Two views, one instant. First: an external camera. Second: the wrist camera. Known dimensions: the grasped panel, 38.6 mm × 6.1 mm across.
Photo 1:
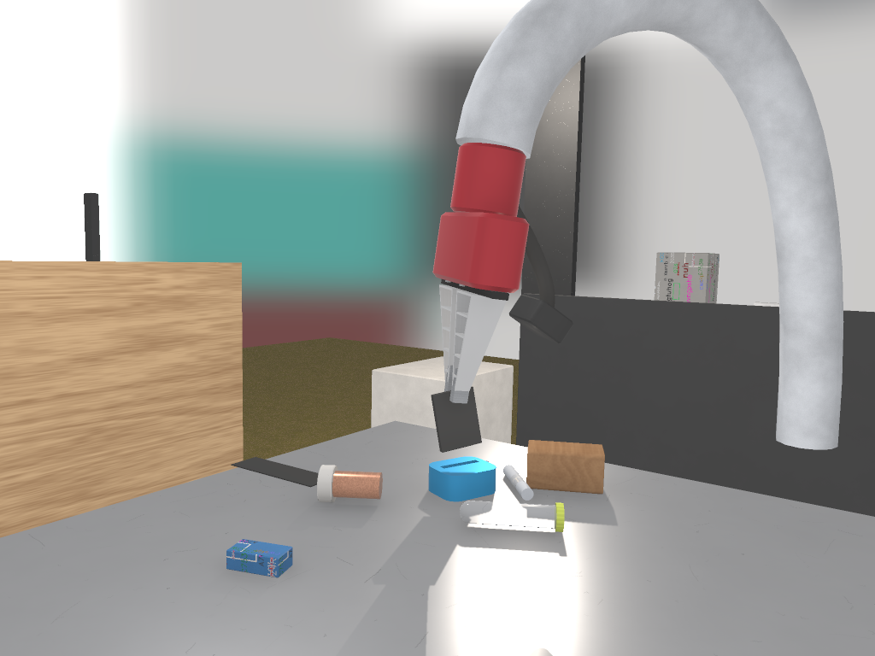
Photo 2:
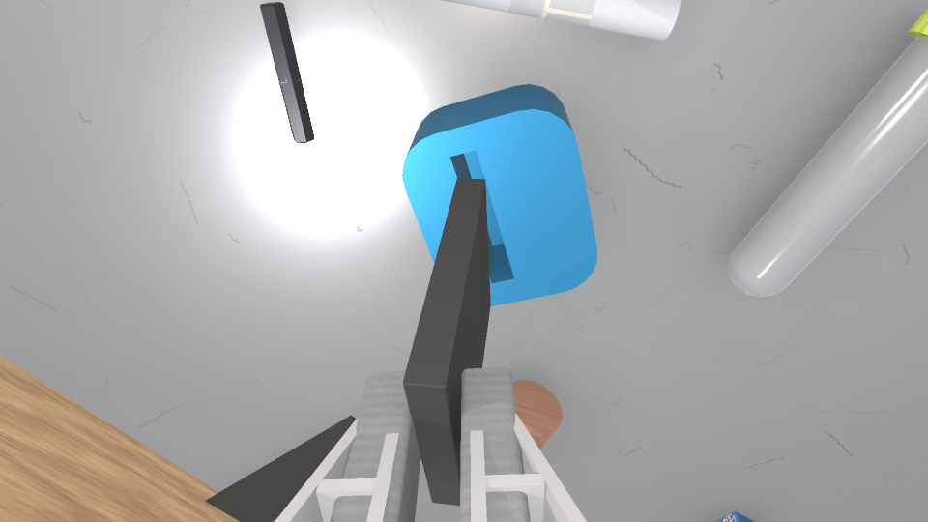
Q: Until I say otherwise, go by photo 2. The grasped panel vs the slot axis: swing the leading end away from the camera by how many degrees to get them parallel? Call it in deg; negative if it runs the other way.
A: +10

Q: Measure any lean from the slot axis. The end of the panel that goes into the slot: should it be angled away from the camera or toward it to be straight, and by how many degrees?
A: Away from the camera, 10°

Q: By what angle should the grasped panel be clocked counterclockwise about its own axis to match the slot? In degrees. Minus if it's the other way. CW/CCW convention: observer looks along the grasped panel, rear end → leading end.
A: +14

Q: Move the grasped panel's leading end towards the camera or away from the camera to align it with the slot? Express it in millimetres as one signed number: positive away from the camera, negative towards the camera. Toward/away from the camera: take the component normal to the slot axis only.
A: +1

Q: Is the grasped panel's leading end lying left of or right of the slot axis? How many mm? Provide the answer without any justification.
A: left, 2 mm

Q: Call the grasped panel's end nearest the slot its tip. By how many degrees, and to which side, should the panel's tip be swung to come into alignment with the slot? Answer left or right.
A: 4 degrees, left

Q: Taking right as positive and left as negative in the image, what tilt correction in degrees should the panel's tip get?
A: -4°
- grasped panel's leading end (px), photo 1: (461, 447)
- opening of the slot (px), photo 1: (459, 464)
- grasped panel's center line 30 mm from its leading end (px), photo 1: (455, 414)
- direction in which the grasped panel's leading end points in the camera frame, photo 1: [0.16, 0.98, 0.07]
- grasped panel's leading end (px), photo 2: (475, 247)
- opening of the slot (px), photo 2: (484, 222)
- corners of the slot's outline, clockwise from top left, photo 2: (450, 156), (476, 149), (514, 278), (491, 283)
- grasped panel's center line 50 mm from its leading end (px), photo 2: (439, 444)
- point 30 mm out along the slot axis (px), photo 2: (481, 289)
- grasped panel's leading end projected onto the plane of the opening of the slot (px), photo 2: (478, 217)
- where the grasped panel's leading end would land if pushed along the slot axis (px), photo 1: (460, 463)

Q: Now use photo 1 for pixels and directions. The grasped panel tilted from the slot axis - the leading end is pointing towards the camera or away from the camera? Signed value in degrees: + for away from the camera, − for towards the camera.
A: -1
